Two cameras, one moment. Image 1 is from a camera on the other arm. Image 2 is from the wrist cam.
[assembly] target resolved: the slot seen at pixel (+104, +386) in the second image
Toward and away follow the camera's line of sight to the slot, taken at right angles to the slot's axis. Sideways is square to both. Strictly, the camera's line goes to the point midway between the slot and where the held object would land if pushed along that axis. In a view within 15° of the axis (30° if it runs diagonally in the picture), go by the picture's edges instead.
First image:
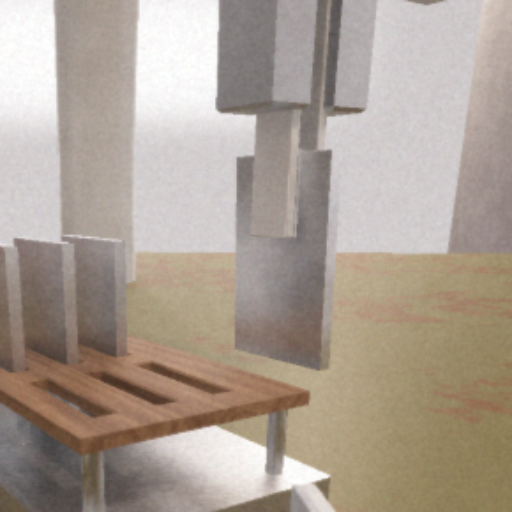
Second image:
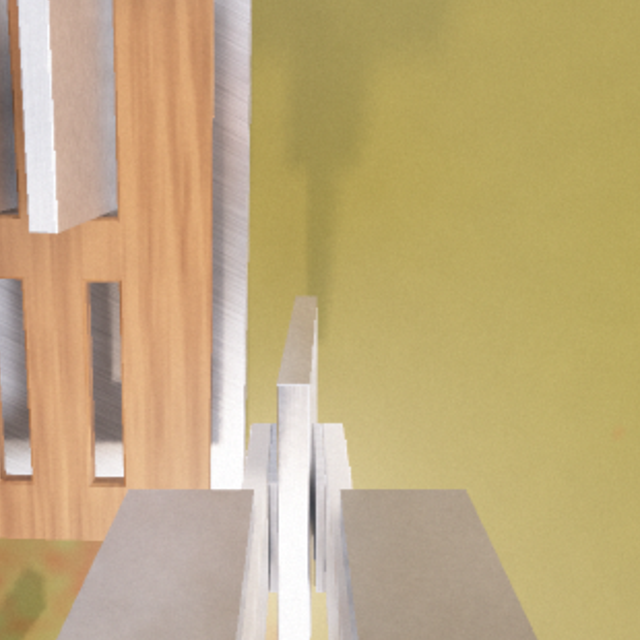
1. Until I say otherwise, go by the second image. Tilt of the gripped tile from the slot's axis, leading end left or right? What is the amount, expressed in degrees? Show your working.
Leading end at [306, 394]
50 mm back along its center line: [295, 504]
If it were straight, that would be at [310, 506]
The difference has a component of 13.8 px left
At about 7.76 px/mm, that's 13.8 / 7.76 = 1.8 mm
Its rear end leans asin(1.8 / 50) = 2° that way, so its leading end points right
Final answer: 2° right

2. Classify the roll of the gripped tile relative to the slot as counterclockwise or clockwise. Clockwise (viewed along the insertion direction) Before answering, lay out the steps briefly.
Across its leading end, its midline runs from [295, 394] to [316, 394]
Matched to the slot, that would run from [295, 393] to [316, 394]
So it's rolled about 2° counterclockwise
Final answer: Counterclockwise
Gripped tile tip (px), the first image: [278, 358]
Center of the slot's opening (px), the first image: [179, 376]
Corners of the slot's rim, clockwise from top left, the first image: [134, 364], [151, 361], [231, 390], [213, 393]
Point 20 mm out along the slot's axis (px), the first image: [180, 304]
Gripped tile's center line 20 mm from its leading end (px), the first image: [281, 292]
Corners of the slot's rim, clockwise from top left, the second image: [84, 281], [118, 282], [123, 484], [91, 484]
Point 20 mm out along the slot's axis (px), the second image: [78, 421]
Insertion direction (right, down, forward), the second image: [0.00, -0.26, 0.97]
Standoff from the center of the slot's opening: 0.3 mm
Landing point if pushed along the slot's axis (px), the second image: [306, 393]
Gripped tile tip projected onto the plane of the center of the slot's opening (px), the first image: [278, 359]

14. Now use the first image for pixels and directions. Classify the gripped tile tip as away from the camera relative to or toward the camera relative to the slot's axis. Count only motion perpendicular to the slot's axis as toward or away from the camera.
Away

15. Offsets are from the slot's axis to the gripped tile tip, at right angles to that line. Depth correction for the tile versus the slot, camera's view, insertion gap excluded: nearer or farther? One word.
nearer
